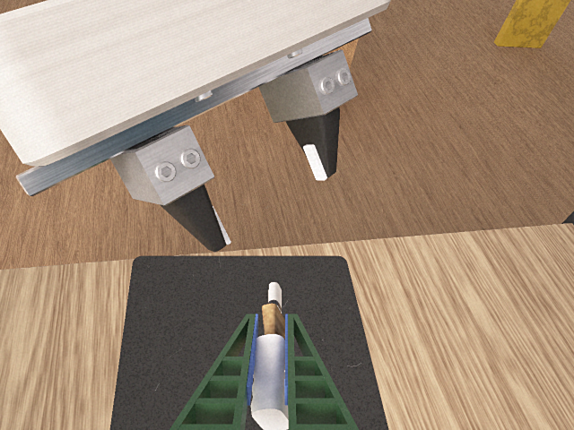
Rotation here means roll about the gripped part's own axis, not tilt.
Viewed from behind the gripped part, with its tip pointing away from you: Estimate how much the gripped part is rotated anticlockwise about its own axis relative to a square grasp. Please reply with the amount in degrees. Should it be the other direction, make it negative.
19
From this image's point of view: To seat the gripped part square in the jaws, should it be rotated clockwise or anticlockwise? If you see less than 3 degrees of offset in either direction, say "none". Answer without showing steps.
Clockwise
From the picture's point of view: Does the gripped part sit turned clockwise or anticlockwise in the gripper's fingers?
Anticlockwise
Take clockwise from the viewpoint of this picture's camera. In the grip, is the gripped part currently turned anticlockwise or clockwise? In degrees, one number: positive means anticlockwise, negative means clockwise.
19
